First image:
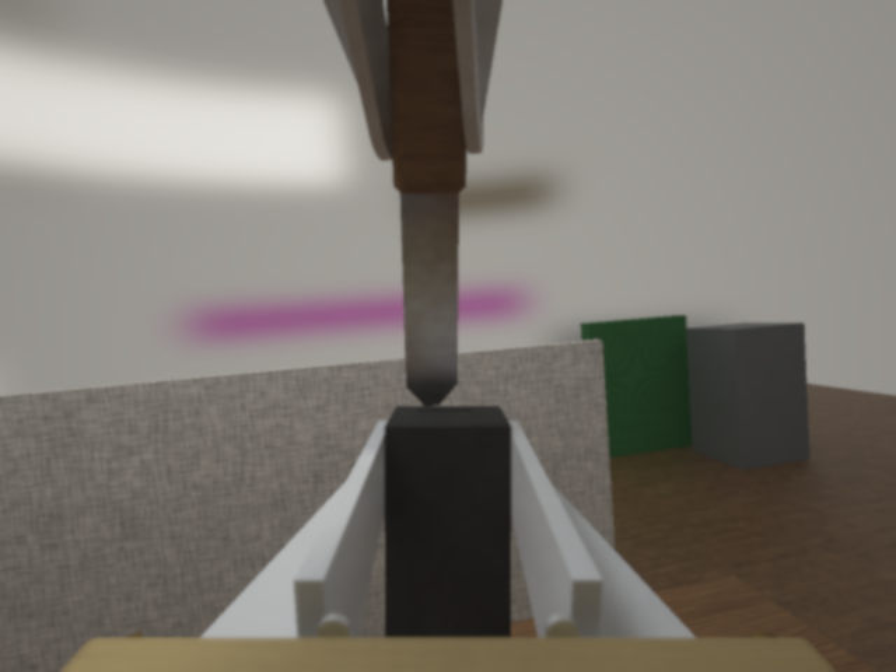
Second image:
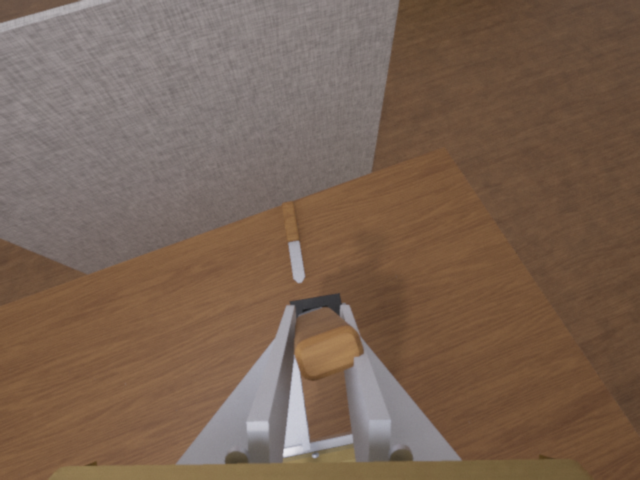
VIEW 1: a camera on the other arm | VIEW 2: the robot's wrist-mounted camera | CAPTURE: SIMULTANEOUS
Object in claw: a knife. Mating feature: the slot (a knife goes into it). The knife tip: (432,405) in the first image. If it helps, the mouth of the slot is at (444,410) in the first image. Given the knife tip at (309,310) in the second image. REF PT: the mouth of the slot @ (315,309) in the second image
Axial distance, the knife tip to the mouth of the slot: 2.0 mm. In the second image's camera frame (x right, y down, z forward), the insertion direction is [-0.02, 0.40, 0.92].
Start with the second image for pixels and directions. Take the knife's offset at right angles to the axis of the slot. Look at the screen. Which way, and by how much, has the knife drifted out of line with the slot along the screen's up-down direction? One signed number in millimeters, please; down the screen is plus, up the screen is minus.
+1.6 mm

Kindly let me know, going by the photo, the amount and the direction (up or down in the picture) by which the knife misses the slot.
Down, 1.6 mm

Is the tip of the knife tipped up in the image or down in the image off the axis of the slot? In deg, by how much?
up, 17 degrees

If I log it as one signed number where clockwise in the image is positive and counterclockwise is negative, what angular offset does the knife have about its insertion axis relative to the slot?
-10°

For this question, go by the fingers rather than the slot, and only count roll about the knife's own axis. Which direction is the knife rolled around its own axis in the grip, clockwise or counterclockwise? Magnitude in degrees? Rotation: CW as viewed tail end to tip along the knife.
counterclockwise, 18 degrees

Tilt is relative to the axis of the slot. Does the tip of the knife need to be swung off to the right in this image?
Yes.

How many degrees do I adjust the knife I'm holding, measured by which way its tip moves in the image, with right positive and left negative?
3°
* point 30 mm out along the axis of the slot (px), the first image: (444,326)
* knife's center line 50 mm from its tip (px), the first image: (430,265)
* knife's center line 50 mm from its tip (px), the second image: (313,318)
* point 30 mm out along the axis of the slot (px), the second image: (315,299)
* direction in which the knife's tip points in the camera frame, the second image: [-0.07, 0.12, 0.99]
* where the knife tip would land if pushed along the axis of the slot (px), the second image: (309,311)
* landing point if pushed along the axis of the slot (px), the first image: (432,410)
